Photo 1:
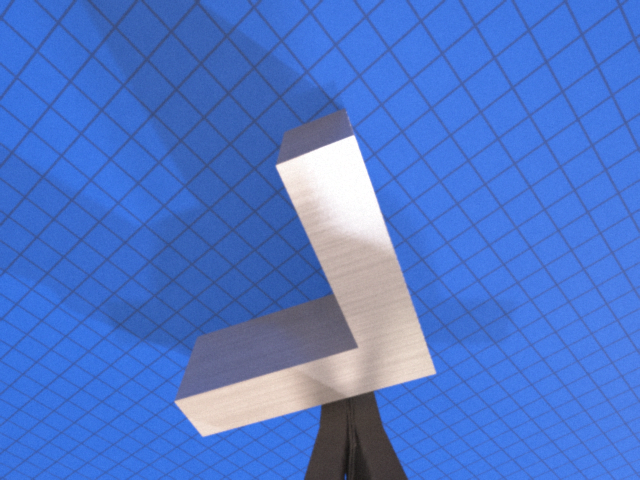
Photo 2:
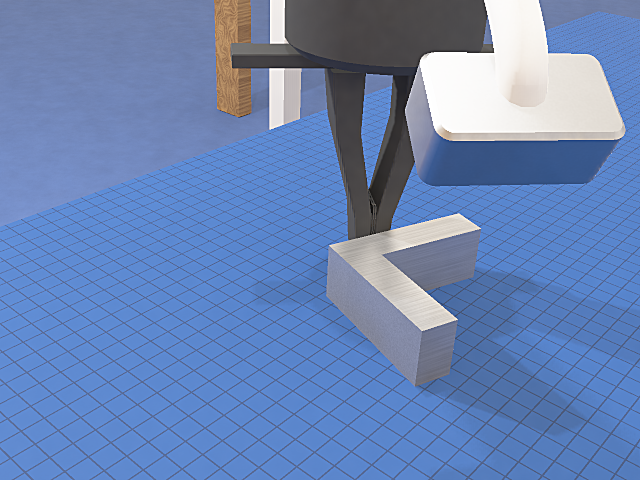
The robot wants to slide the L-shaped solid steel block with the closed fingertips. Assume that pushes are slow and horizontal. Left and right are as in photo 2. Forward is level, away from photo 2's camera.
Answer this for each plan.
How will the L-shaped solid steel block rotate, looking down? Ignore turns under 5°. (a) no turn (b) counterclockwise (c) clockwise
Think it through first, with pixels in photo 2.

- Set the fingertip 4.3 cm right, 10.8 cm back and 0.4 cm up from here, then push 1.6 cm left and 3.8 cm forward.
Center of mass: (401, 283)
Path: (498, 392) to (441, 328)
The line of the push goes through the center of mass.
That leaves almost no lever to turn it.
Answer: a
